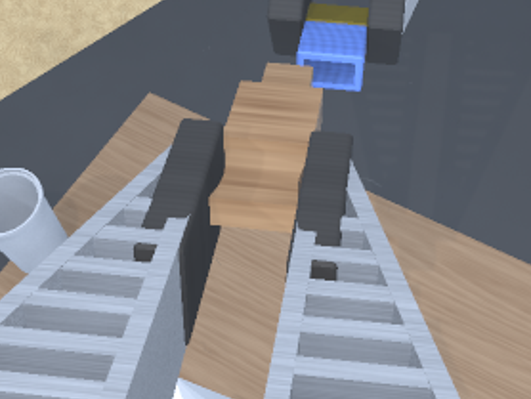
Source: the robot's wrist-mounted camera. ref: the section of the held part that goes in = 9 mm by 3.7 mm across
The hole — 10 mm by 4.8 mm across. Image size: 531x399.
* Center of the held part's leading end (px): (290, 72)
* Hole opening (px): (329, 72)
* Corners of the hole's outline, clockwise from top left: (304, 59), (355, 63), (354, 85), (303, 80)
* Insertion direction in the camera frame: [0.08, -0.58, 0.81]
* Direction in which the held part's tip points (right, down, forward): [0.09, -0.61, 0.79]
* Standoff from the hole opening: 0.2 mm
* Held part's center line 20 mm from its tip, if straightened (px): (276, 125)
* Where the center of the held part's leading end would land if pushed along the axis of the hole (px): (290, 71)
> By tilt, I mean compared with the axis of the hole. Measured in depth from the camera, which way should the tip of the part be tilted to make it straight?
Away from the camera
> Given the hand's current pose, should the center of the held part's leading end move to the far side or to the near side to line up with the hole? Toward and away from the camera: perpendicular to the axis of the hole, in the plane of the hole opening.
Near side
